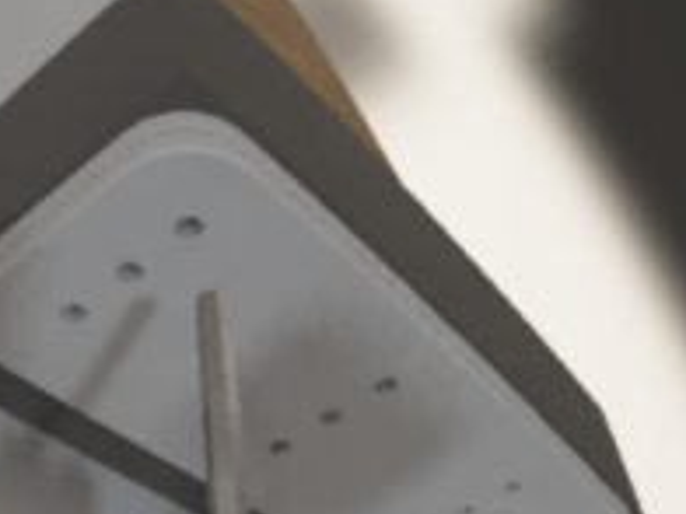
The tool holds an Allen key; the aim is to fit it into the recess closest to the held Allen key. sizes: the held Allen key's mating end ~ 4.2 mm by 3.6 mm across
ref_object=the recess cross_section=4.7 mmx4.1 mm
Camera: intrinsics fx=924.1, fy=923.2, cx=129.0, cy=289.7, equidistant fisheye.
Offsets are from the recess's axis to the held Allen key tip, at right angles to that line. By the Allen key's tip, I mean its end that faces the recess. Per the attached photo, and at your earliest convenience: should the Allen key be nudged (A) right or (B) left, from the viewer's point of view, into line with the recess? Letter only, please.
B
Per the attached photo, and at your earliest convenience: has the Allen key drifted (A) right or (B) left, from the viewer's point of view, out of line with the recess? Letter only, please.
A
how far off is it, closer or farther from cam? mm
closer, 3.0 mm
